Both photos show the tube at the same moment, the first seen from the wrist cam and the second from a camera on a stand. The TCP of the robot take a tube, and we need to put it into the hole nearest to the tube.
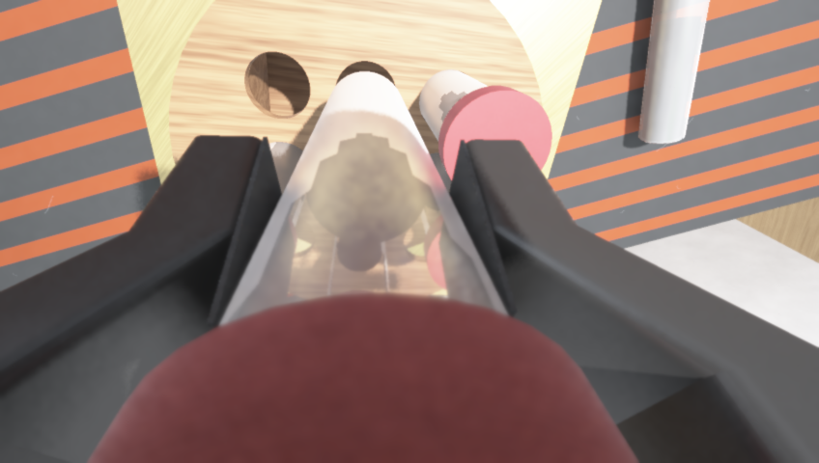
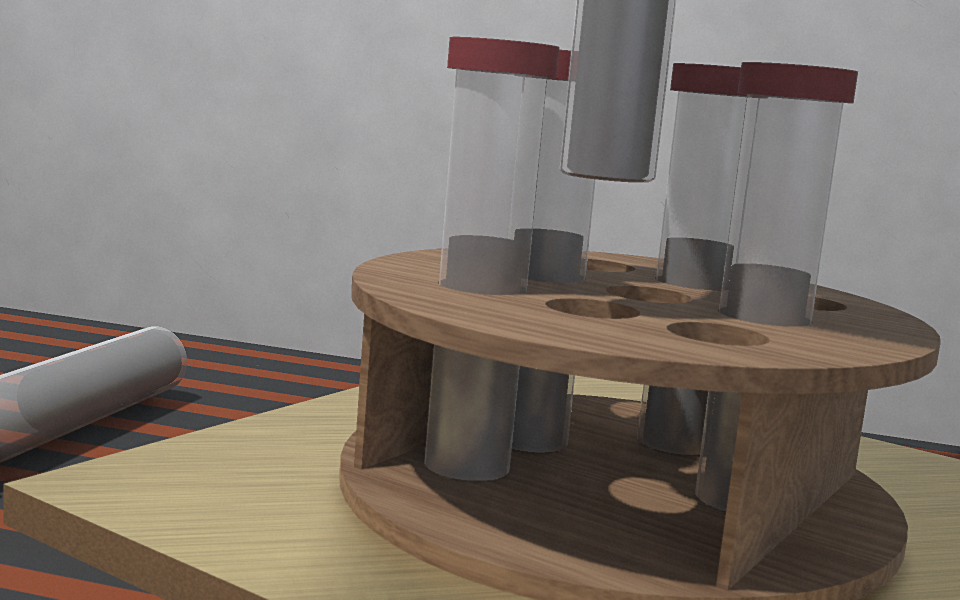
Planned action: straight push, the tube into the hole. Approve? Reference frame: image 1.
Yes. It's lined up and straight, so guide it straight in.
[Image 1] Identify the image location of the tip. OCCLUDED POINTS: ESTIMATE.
(366, 111)
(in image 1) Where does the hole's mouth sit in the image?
(366, 94)
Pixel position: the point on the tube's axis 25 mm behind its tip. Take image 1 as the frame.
(366, 129)
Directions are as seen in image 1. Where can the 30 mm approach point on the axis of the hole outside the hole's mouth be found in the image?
(366, 108)
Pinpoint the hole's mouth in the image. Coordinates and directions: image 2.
(592, 308)
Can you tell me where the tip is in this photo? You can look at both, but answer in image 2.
(606, 177)
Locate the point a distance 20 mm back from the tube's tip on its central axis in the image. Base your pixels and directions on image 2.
(614, 103)
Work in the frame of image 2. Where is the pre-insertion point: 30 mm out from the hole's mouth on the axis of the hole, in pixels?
(604, 202)
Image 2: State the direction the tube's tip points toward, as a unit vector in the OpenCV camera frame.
[-0.09, 0.98, 0.19]
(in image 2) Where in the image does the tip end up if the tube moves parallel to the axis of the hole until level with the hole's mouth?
(592, 308)
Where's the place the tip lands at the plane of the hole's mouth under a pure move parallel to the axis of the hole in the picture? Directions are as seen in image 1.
(366, 94)
